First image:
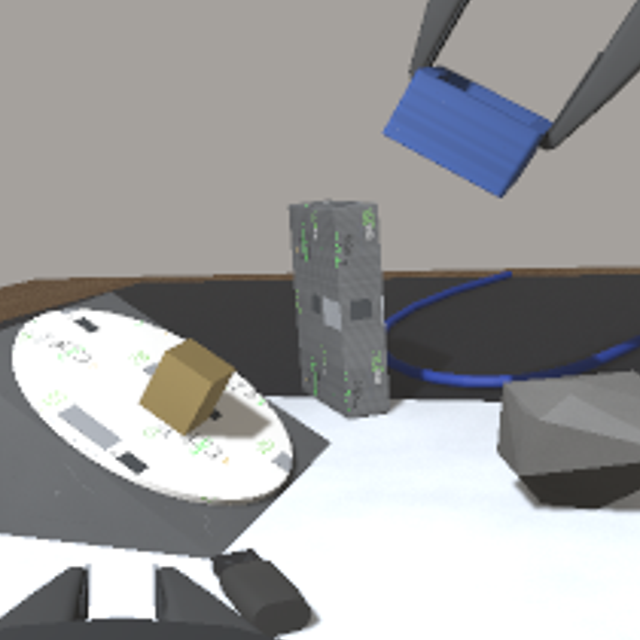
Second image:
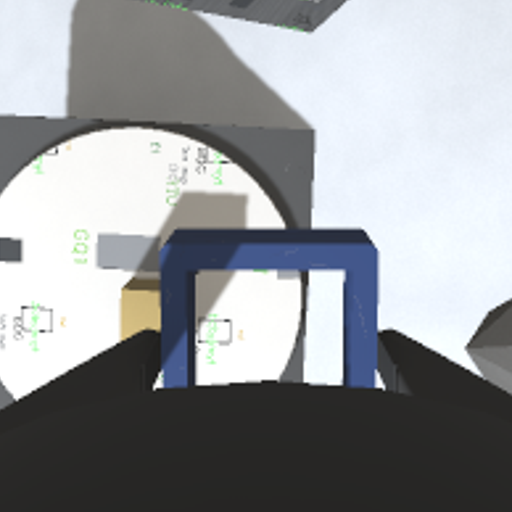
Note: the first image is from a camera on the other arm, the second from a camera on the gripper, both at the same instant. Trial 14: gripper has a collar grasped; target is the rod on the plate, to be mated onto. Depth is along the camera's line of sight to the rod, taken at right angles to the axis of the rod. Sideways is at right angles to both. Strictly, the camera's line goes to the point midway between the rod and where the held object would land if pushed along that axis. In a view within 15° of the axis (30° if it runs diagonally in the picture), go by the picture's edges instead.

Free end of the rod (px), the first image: (201, 360)
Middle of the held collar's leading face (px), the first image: (451, 158)
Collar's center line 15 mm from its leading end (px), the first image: (480, 110)
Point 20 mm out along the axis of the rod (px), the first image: (228, 309)
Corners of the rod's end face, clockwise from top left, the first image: (165, 350), (190, 338), (236, 369), (212, 383)
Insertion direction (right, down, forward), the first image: [-0.39, 0.80, 0.46]
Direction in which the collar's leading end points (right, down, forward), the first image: [-0.37, 0.79, 0.49]
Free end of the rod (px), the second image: (152, 323)
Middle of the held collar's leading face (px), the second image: (269, 324)
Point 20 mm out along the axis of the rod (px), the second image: (144, 338)
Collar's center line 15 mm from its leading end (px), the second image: (269, 344)
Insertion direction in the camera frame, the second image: [0.00, 0.00, 1.00]
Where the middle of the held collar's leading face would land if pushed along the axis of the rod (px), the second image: (269, 260)
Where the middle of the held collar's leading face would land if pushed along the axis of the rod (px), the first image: (303, 399)
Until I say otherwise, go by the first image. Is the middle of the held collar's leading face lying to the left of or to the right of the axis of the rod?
Right
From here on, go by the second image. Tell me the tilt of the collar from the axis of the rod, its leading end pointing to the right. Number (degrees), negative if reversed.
0
